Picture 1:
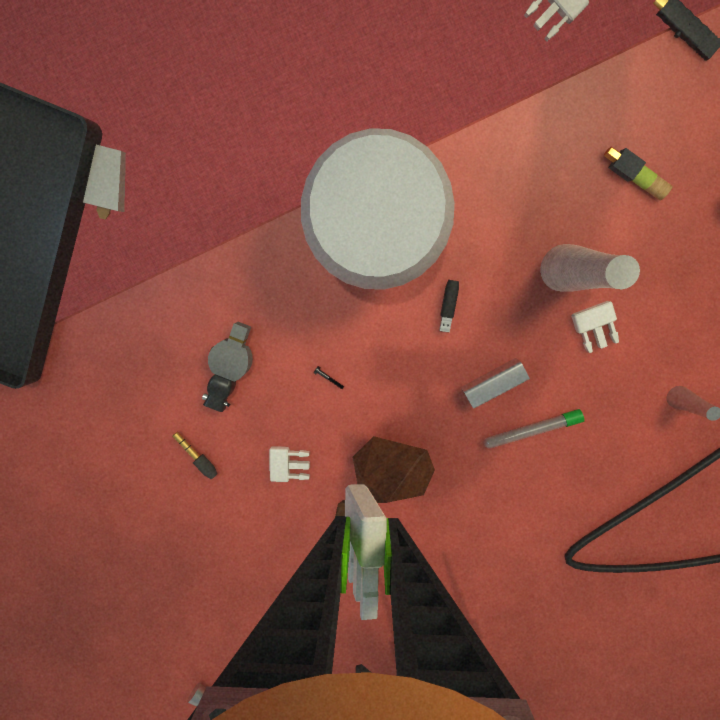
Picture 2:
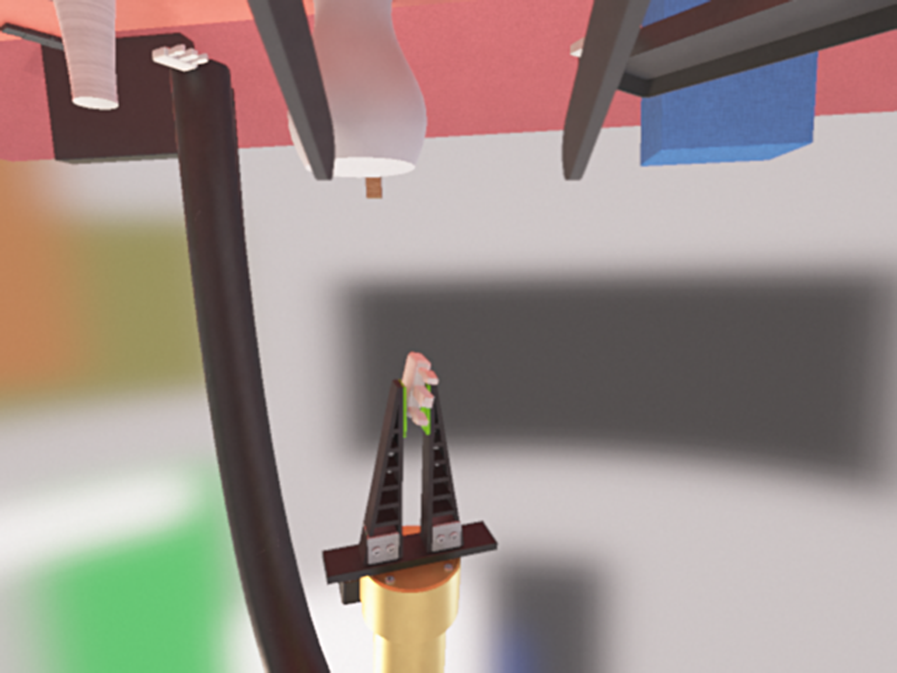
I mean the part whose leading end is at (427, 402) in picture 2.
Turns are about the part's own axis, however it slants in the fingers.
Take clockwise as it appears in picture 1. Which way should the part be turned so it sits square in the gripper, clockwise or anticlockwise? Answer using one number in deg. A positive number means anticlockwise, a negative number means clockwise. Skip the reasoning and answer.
-13
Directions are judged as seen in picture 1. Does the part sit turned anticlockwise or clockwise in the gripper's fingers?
anticlockwise
